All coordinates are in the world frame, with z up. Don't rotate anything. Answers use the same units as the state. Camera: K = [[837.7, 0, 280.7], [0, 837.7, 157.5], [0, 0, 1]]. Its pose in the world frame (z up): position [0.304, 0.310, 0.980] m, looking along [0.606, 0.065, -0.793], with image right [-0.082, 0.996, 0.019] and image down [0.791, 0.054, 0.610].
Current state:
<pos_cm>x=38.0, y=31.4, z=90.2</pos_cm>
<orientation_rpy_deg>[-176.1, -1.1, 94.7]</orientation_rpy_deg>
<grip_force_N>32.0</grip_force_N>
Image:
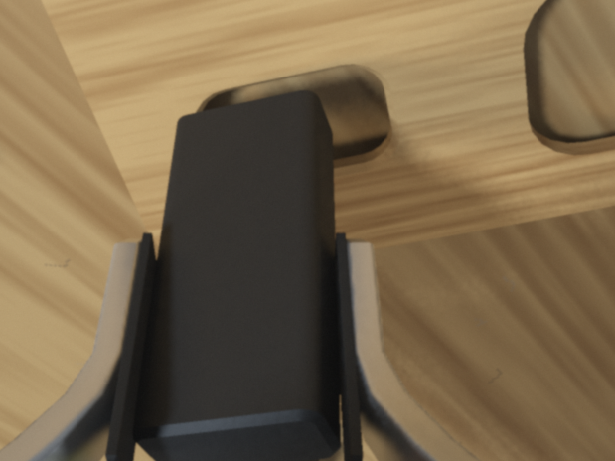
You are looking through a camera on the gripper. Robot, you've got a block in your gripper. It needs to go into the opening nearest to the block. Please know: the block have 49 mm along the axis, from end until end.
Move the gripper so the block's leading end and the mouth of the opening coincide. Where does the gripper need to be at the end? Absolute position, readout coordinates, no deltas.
x=38.3, y=32.1, z=89.9
